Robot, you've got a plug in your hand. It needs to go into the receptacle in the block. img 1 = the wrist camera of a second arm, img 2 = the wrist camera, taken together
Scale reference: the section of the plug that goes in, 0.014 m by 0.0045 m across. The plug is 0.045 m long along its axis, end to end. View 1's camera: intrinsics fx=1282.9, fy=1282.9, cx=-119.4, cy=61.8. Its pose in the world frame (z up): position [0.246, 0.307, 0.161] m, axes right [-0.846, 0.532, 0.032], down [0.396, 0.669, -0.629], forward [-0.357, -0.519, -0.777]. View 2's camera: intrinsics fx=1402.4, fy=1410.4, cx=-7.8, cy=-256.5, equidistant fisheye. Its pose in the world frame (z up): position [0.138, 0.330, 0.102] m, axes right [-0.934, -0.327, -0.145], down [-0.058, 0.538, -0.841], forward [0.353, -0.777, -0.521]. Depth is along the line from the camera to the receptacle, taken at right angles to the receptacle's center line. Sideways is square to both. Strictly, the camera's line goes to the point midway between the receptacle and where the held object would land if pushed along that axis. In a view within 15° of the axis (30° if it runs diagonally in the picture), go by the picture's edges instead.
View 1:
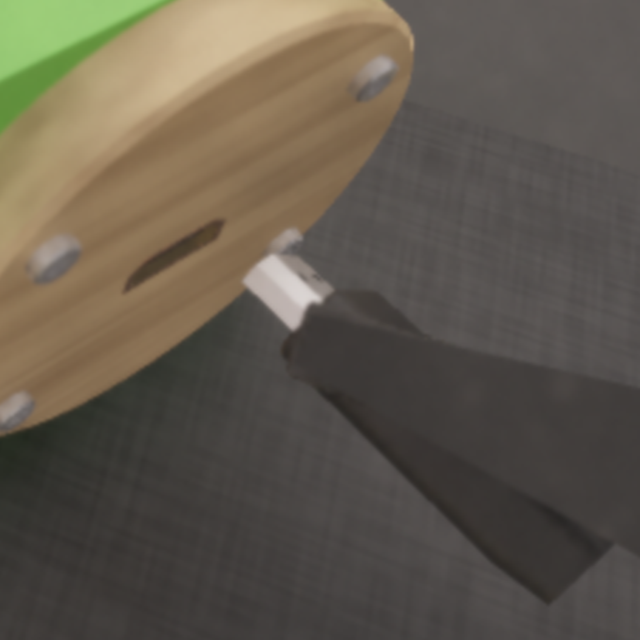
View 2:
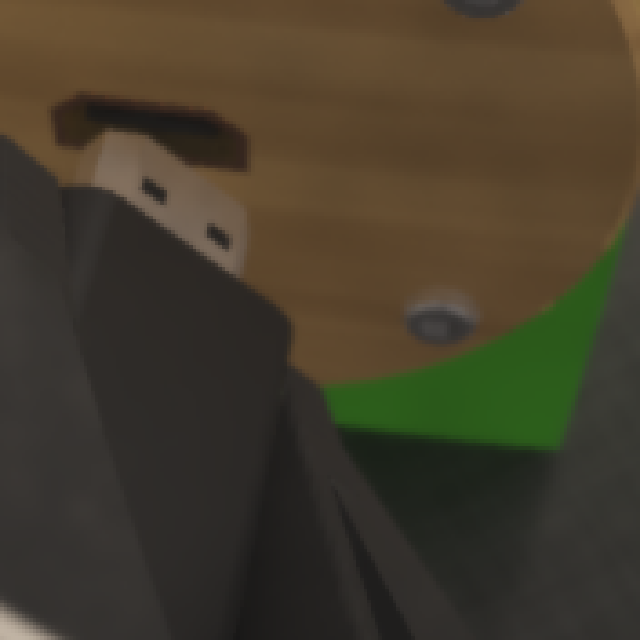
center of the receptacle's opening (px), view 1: x=175, y=252
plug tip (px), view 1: x=272, y=267
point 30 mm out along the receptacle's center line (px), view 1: x=340, y=440
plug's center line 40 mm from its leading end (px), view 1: x=547, y=526
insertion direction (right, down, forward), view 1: [-0.53, -0.67, 0.52]
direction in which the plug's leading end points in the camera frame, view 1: [-0.58, -0.62, 0.53]
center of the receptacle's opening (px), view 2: x=148, y=130
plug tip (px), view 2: x=177, y=183
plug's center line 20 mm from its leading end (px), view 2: x=117, y=409
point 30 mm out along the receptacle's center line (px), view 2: x=34, y=443
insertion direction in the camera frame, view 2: [0.33, -0.54, 0.78]
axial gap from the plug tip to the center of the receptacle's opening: 10 mm
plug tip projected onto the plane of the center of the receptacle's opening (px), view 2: x=208, y=84
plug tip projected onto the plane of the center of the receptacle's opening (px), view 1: x=218, y=208
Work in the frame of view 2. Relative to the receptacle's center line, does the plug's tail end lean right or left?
right
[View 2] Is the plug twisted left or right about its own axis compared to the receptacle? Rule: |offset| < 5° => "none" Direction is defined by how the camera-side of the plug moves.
right
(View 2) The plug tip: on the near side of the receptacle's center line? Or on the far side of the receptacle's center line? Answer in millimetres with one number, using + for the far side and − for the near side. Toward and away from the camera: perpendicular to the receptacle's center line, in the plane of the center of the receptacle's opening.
-8
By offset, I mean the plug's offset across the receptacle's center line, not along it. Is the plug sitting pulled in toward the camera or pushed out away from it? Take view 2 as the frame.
Pulled in toward the camera, 8 mm.
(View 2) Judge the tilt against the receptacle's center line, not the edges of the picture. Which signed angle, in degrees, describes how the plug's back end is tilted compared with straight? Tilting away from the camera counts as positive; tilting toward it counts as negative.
-3°
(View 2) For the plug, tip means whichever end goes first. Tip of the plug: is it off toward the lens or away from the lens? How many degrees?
Away from the lens, 3°
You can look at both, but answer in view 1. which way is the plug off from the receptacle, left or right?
right
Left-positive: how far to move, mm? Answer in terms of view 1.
8 mm
